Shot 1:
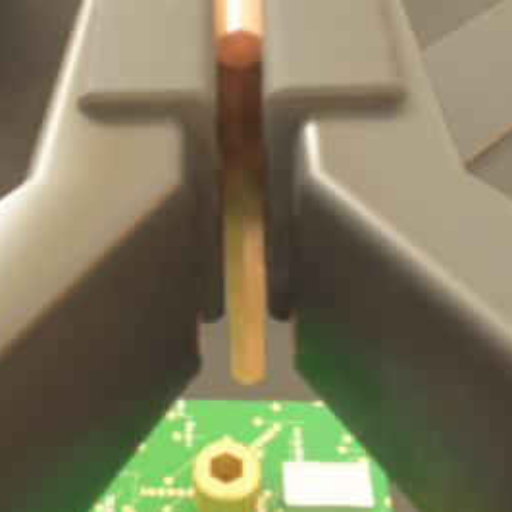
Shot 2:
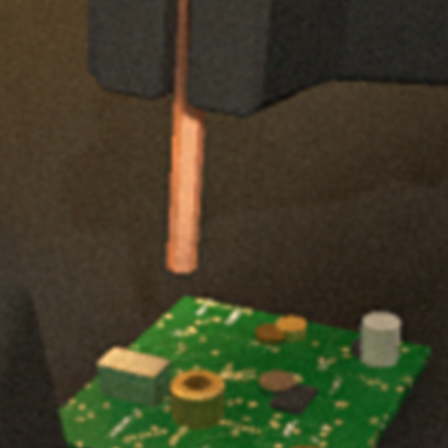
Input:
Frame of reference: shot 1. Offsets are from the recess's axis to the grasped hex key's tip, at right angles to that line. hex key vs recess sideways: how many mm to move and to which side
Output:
2.2 mm, left
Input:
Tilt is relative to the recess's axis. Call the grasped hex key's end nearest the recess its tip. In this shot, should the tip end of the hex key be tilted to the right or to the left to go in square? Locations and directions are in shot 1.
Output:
It should be tilted to the left.
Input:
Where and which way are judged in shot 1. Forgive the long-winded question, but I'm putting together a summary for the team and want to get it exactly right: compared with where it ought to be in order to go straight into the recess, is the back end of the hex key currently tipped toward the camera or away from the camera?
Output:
Toward
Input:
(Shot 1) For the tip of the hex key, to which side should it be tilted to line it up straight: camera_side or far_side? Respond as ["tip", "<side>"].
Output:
["tip", "camera_side"]
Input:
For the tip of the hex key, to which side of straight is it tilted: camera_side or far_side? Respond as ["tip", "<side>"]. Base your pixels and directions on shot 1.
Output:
["tip", "far_side"]
